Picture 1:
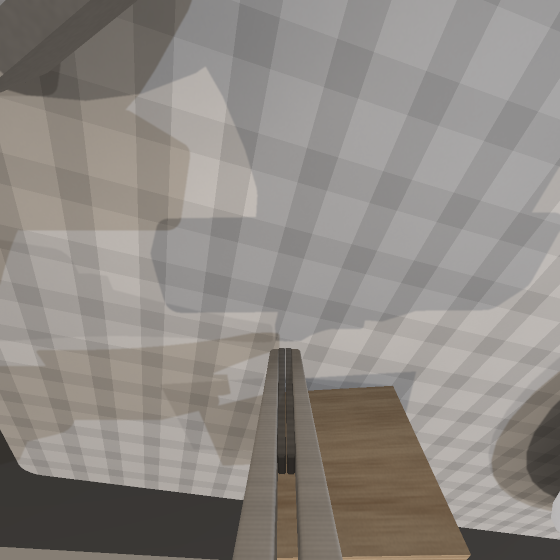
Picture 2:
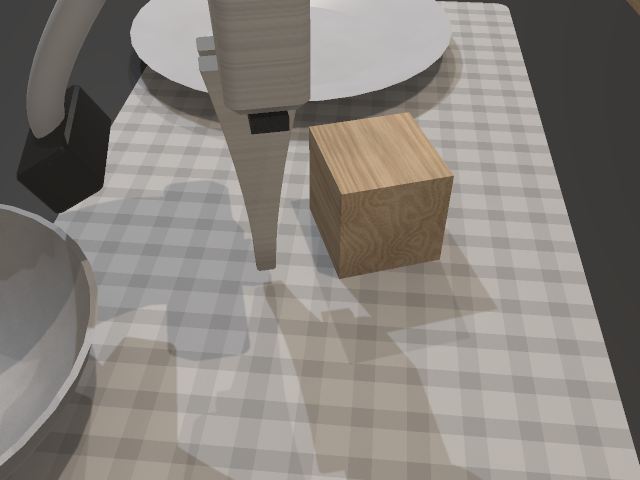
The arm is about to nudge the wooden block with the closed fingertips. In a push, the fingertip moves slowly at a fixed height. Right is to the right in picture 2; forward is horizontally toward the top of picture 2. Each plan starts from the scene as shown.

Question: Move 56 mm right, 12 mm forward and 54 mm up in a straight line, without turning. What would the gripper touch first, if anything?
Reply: The wooden block

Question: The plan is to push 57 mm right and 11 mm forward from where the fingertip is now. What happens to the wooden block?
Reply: It slides, and turns counterclockwise by about 30° (seen from above).

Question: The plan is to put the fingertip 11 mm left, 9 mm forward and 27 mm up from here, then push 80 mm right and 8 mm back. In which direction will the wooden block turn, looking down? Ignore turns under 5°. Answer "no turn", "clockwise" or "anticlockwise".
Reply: anticlockwise
